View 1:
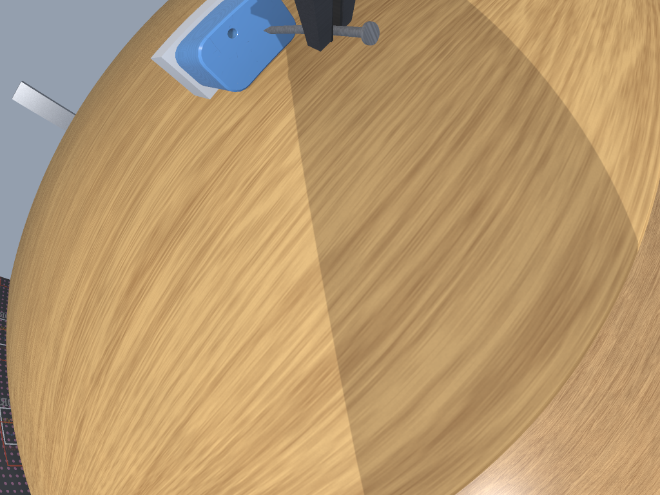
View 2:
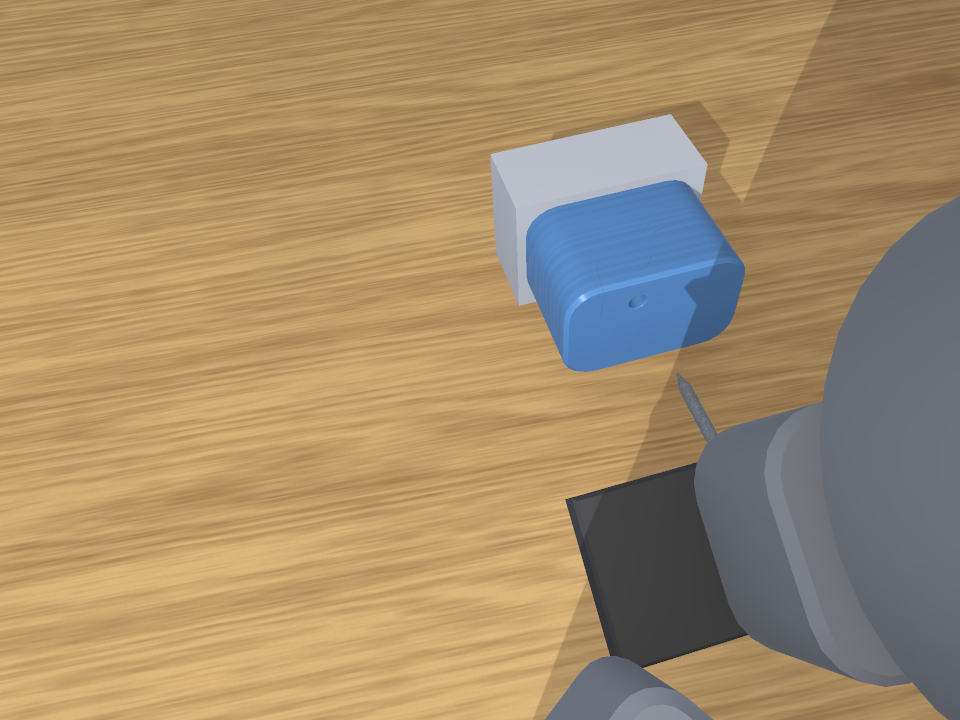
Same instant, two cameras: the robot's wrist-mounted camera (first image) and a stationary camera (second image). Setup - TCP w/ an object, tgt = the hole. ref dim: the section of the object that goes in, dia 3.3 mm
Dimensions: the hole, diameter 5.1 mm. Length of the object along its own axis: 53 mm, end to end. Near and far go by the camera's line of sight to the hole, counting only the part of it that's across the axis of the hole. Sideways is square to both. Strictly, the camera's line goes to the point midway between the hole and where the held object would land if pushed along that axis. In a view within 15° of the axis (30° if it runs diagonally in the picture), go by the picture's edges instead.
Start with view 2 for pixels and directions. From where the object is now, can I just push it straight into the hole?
Yes. It's lined up and straight, so guide it straight in.
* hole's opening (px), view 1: (232, 33)
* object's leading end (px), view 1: (264, 30)
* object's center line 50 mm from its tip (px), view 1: (362, 32)
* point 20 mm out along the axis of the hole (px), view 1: (255, 31)
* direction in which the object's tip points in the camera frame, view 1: [-0.71, -0.51, 0.49]
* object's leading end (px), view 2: (677, 373)
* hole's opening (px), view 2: (637, 302)
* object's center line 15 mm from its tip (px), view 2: (701, 419)
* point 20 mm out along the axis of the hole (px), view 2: (666, 354)
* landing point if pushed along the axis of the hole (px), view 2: (637, 302)
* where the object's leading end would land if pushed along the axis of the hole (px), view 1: (232, 33)

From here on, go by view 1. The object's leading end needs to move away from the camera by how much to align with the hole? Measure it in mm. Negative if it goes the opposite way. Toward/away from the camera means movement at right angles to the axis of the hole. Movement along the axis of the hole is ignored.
0
